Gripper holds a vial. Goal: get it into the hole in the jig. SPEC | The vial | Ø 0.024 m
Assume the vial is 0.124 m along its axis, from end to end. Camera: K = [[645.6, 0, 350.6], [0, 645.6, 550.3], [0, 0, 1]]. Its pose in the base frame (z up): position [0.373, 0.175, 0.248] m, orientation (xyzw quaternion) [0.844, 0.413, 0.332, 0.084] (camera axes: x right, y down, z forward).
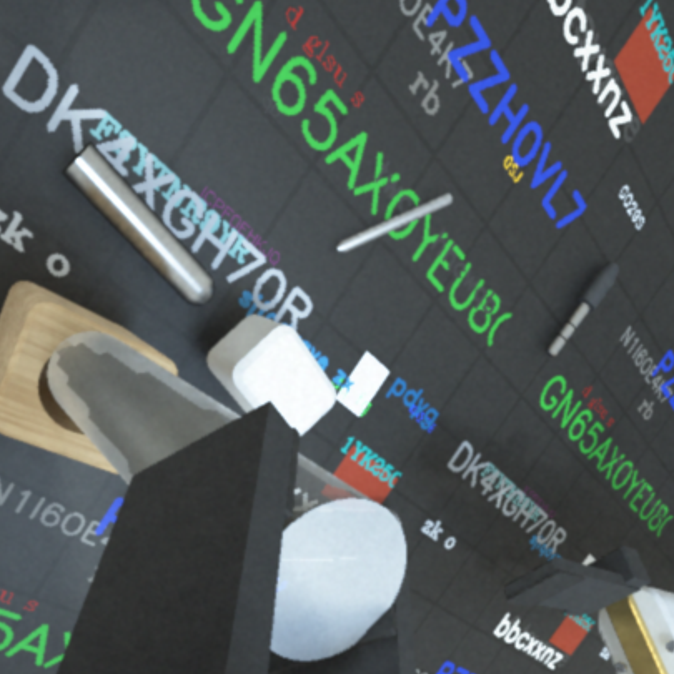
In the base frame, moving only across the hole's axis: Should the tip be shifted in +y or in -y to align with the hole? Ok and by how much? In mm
-y, 4.0 mm
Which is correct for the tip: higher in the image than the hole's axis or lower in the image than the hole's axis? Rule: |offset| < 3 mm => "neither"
Higher
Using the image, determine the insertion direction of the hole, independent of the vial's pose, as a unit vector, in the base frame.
[0.00, 0.00, -1.00]
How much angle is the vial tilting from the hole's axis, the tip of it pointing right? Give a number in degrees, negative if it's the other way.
-4
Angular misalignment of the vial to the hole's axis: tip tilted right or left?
Left
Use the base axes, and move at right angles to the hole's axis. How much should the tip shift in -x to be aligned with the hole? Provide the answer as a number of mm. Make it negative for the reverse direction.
-2.5
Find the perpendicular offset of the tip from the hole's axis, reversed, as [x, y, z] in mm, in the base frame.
[2.5, -4.0, 0.0]
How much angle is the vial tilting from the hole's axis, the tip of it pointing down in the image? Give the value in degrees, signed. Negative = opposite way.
-1
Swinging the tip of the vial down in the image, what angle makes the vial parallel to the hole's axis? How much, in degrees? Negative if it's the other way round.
1
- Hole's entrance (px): x=87, y=390
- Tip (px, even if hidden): x=94, y=376
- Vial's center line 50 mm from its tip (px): x=154, y=427
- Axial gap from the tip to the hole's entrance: 2.6 mm
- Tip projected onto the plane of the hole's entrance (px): x=92, y=374
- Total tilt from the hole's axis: 4°
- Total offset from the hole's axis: 4.7 mm
